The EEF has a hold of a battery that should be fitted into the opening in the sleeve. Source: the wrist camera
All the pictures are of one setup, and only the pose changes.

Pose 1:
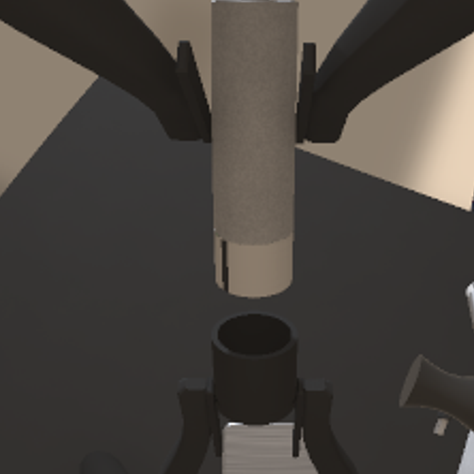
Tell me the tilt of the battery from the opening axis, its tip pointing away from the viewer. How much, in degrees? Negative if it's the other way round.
0
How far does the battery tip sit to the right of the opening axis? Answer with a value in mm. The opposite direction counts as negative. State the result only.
0.0
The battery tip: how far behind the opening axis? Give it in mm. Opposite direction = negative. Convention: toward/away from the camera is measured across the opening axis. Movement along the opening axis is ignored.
0.0
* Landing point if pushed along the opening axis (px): (254, 333)

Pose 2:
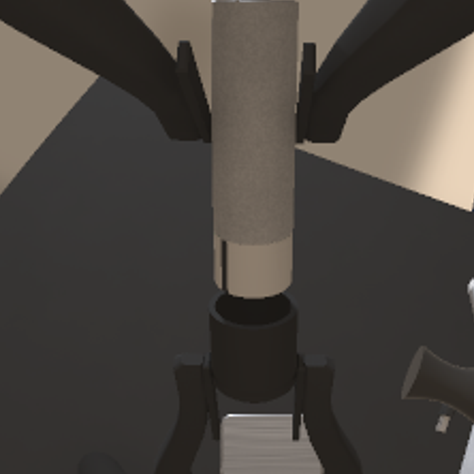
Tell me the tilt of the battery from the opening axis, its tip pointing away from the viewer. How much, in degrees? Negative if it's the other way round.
0
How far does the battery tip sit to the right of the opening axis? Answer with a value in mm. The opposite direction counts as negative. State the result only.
0.1
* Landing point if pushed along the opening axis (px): (253, 305)

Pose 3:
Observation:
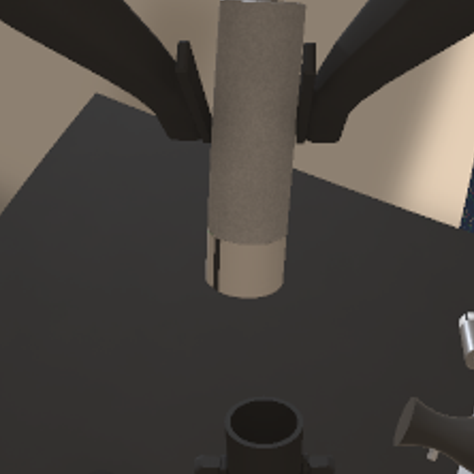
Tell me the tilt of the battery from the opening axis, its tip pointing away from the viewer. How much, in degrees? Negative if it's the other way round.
-1
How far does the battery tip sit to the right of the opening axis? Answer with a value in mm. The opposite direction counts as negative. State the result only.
-4.5
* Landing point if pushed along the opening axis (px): (247, 420)

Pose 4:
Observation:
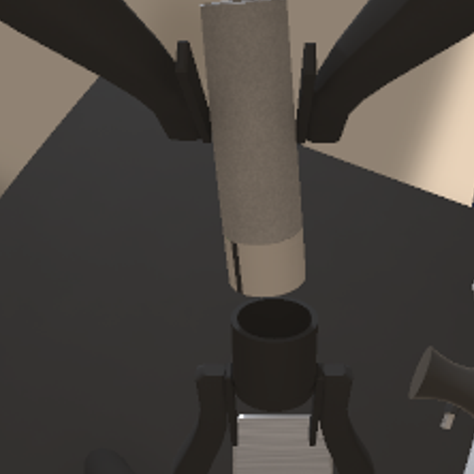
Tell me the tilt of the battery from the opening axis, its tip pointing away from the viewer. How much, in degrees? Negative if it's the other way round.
0
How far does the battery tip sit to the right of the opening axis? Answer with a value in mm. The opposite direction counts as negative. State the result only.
-1.7
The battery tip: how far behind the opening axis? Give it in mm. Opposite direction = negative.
-0.9
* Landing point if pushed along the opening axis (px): (267, 319)

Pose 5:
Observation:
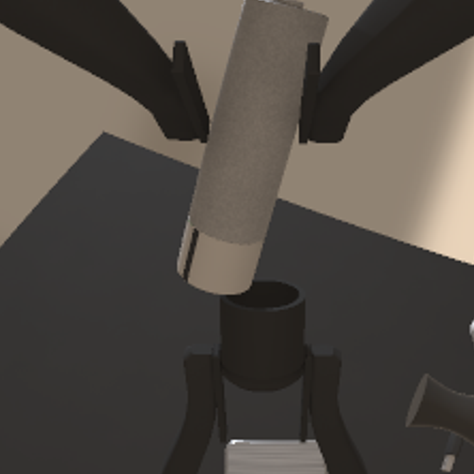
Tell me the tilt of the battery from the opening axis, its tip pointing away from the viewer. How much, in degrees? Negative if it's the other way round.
8
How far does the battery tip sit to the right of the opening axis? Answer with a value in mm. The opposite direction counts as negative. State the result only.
-11.9
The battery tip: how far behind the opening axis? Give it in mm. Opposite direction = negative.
-6.0
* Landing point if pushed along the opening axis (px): (214, 302)

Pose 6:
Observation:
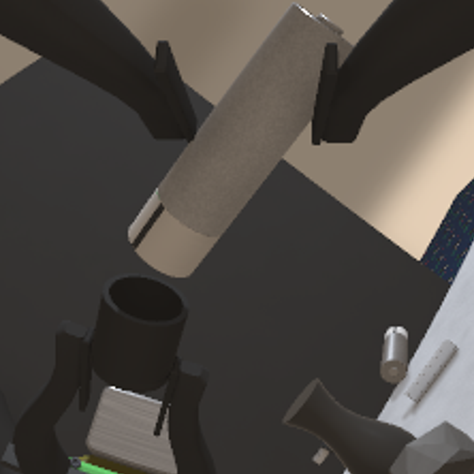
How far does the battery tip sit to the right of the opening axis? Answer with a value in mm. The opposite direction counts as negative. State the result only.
0.4
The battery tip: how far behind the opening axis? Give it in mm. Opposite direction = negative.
1.8
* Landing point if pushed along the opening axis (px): (149, 294)

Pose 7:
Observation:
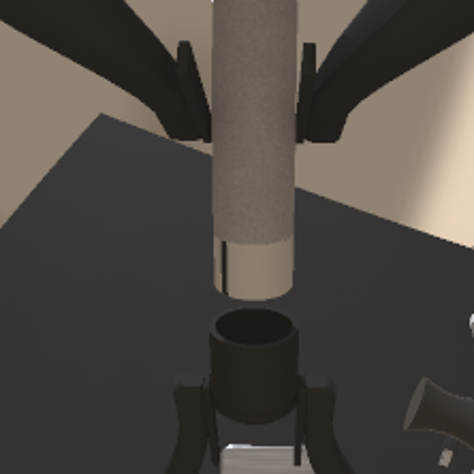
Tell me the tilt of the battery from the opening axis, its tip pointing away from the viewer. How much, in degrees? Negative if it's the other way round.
1
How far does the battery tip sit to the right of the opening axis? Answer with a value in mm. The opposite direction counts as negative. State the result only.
0.0
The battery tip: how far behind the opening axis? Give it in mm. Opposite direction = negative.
0.0
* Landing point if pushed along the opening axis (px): (254, 325)

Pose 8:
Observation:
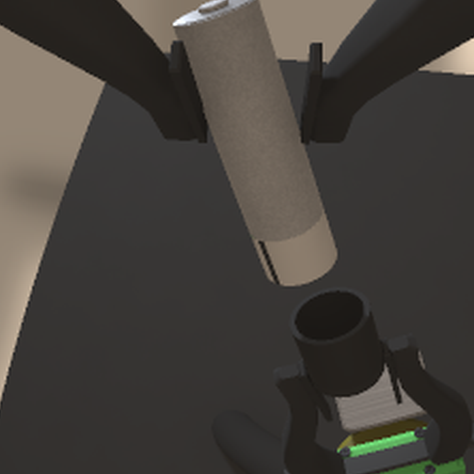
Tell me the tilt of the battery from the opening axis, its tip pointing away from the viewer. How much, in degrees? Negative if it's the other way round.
0
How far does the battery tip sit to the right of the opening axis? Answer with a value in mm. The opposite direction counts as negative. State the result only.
-2.4
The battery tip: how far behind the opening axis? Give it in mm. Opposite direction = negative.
1.3
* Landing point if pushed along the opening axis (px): (319, 314)
